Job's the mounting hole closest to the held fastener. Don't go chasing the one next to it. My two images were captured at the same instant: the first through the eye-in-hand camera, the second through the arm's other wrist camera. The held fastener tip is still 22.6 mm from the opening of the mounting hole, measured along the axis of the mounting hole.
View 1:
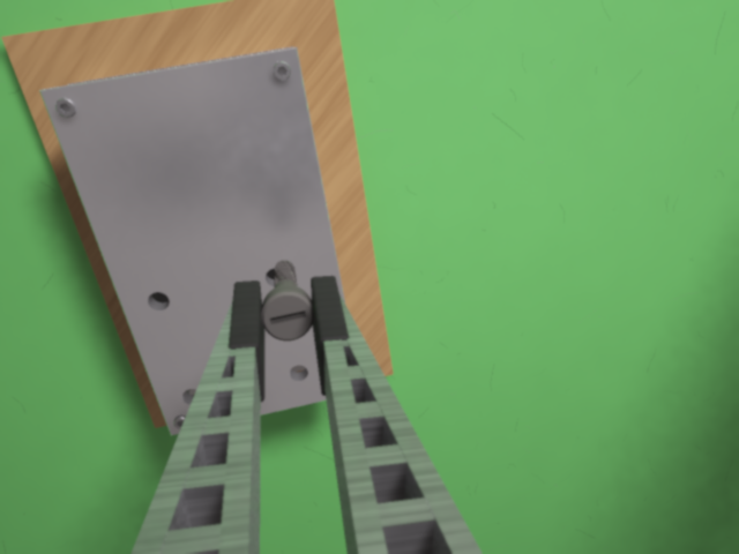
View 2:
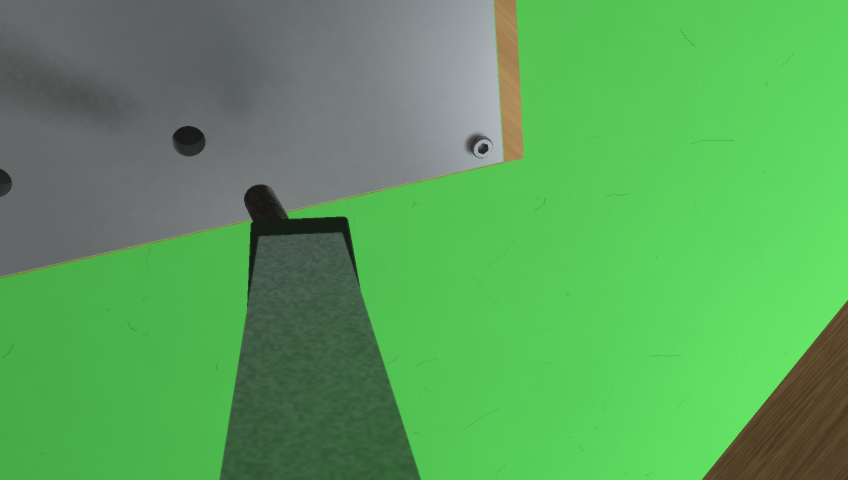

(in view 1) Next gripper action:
Swing the held fastener's back end 7° away from the camera, pivoting on its tip. Move the held fastener 3 mm left and 12 mm away from the camera. Then guide it straight in.
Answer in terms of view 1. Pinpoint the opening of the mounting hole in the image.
(275, 277)
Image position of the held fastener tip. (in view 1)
(284, 269)
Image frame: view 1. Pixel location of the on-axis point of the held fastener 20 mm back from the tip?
(286, 289)
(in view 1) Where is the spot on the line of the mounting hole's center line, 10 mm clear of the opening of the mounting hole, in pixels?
(275, 289)
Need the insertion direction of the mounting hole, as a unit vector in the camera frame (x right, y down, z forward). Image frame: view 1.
[-0.17, -0.39, 0.91]
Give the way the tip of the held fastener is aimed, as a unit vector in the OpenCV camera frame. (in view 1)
[-0.16, -0.27, 0.95]
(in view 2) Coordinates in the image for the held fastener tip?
(259, 197)
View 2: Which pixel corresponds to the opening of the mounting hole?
(188, 141)
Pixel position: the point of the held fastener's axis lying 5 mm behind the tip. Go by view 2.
(265, 209)
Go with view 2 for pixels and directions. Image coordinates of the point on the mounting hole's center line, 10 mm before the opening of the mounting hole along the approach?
(190, 160)
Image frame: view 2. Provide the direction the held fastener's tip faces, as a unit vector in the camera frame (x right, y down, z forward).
[-0.39, -0.46, 0.79]
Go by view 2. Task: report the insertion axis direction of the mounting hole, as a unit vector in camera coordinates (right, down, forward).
[-0.27, -0.48, 0.83]
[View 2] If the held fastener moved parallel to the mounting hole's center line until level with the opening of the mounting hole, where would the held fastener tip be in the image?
(248, 151)
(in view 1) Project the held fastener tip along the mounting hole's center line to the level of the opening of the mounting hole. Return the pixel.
(282, 243)
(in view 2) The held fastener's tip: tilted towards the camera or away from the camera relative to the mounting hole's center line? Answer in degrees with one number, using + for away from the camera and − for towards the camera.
0
